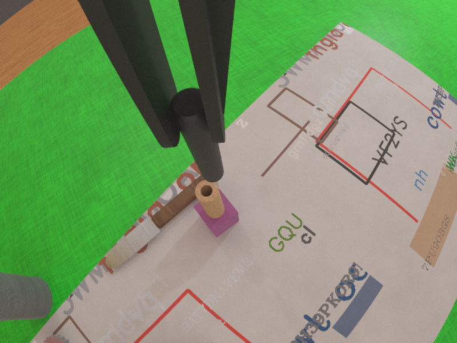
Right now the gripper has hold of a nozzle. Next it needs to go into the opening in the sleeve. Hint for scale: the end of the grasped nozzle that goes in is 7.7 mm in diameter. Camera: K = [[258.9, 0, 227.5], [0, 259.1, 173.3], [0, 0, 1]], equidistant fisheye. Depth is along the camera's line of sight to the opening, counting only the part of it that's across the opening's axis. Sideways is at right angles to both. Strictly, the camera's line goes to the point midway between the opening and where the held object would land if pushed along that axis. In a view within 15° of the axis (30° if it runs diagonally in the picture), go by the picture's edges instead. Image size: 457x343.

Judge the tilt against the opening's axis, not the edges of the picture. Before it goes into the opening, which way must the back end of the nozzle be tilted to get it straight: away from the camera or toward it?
The back end must be tilted 6° away from the camera.
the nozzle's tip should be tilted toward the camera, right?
yes
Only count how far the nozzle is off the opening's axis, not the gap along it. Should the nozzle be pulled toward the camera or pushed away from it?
pushed
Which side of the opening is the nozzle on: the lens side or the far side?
the lens side
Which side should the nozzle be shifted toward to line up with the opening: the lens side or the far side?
the far side
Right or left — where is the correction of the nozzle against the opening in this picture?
Left
